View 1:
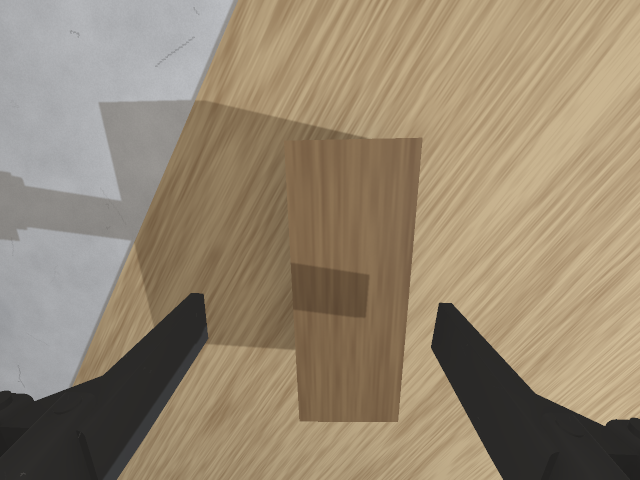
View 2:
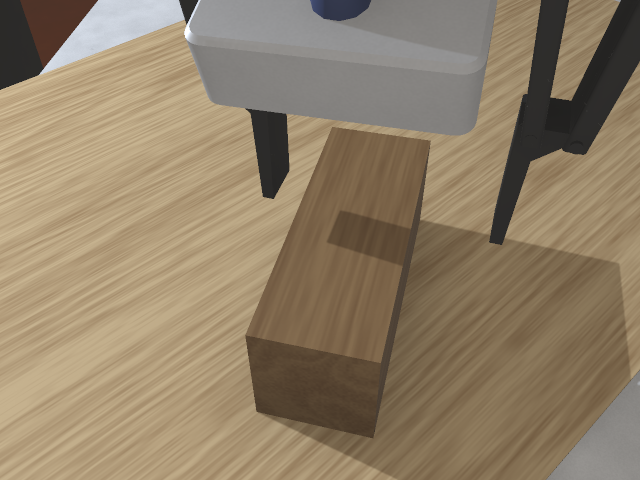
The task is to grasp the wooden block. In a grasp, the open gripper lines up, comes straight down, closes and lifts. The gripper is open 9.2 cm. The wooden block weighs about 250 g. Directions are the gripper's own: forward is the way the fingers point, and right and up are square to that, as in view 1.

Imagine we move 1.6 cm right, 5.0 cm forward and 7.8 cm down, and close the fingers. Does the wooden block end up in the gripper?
Yes.

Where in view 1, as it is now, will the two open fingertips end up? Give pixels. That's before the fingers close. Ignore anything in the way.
[272, 378] and [411, 384]

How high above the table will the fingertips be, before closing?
2.2 cm

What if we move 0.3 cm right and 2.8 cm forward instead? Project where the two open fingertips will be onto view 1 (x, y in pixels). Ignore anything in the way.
[235, 285] and [419, 292]

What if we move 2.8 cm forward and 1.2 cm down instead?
[230, 306] and [410, 313]
